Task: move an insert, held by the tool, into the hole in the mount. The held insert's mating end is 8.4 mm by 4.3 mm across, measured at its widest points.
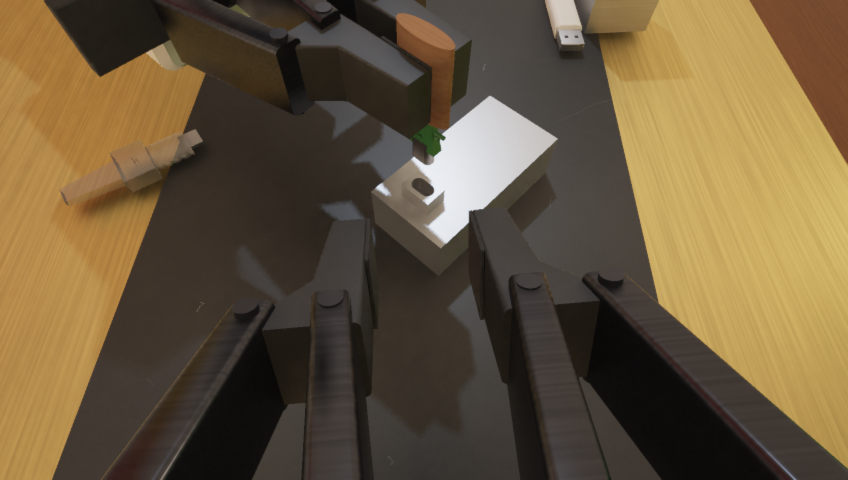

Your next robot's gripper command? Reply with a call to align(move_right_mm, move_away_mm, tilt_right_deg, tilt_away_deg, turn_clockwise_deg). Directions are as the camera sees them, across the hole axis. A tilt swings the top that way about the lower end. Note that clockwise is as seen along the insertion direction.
align(0.0, 0.0, 0, 0, 0)
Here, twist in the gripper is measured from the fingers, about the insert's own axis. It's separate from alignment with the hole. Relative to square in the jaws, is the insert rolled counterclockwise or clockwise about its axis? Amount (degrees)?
0 deg
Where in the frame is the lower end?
(423, 157)
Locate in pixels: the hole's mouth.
(422, 187)
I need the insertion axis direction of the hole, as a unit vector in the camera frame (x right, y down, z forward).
[-0.01, 0.51, 0.86]
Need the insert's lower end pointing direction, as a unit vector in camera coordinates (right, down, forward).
[-0.01, 0.51, 0.86]
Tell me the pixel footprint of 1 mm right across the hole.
2.8
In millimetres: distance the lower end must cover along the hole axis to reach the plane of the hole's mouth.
16.4 mm
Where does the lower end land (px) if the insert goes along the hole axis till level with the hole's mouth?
(422, 187)
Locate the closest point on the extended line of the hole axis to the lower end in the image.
(423, 157)
